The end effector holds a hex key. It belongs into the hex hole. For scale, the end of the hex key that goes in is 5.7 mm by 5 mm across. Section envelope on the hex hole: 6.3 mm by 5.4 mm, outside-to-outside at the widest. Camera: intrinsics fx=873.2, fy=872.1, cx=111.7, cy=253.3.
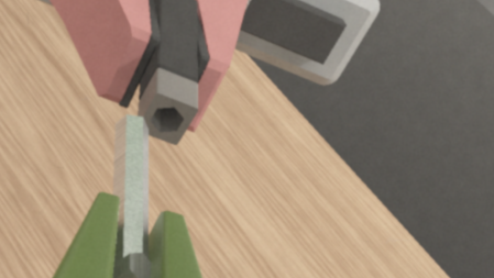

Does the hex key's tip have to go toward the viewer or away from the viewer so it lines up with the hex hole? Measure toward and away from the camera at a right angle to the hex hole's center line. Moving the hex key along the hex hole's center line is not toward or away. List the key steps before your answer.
Leading end at (131,124), hex hole at (167,119)
Gap along the axis ≈ 9.1 mm
Pushed straight in, it lands at (134,93)
Its miss has a component of 24.7 px toward the viewer
Scale that way ≈ 4.55 px/mm
Offset = 24.7 / 4.55 = 5.4 mm
Answer: away
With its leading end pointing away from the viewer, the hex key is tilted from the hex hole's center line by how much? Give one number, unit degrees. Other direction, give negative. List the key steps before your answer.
If it were straight, the hex key would be seen about 37° from end-on
It's seen about 43° from end-on
Its rear end leans 43 - 37 = 6° away from the viewer, so its leading end points toward the viewer
Answer: -6
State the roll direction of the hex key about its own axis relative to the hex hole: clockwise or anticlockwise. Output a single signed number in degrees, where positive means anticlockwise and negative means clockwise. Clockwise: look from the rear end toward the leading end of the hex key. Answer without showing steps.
-18
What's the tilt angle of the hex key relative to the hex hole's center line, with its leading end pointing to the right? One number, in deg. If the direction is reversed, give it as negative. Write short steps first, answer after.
Leading end at (131,124)
30 mm back along its center line: (129,264)
If it were straight, that would be at (122,250)
The difference has a component of 7.9 px to the right
At about 6.77 px/mm, that's 7.9 / 6.77 = 1.2 mm
Its rear end leans asin(1.2 / 30) = 2° that way, so its leading end points to the left
Answer: -2
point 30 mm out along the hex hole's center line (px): (163,235)
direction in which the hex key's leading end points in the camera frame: [0.02, -0.78, 0.62]
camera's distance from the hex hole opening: 16.1 cm
